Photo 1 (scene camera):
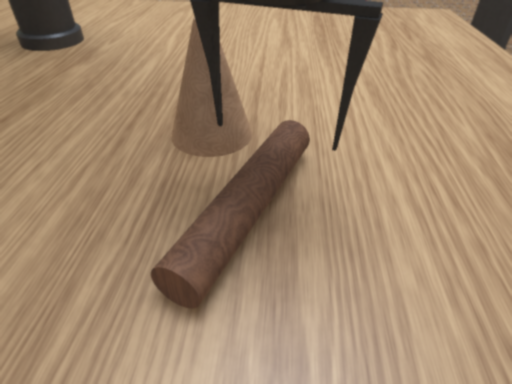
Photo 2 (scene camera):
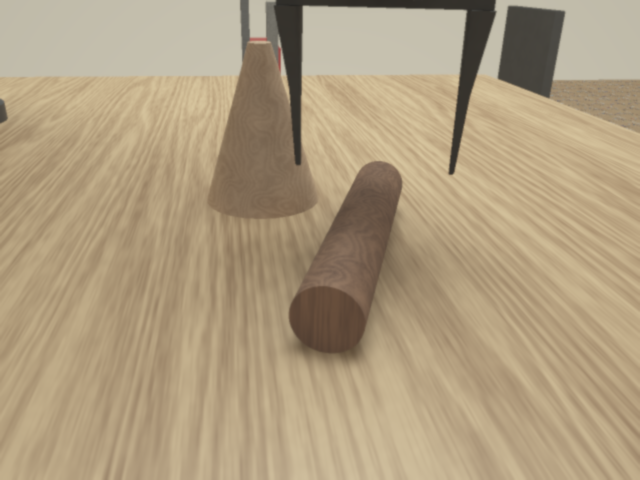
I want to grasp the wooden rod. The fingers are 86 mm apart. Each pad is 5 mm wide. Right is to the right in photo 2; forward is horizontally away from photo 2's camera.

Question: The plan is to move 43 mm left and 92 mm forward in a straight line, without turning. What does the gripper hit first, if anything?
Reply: The wooden cone
